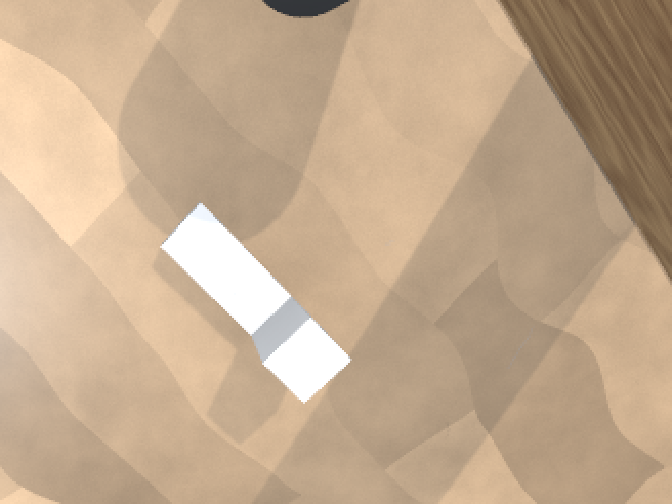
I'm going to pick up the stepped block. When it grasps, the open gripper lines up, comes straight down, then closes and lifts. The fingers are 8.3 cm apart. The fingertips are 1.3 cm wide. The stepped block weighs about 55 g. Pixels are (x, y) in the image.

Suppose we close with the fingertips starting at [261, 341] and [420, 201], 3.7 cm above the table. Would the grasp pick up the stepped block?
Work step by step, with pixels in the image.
Way in: a finger hits the stepped block at [275, 365].
Answer: No.
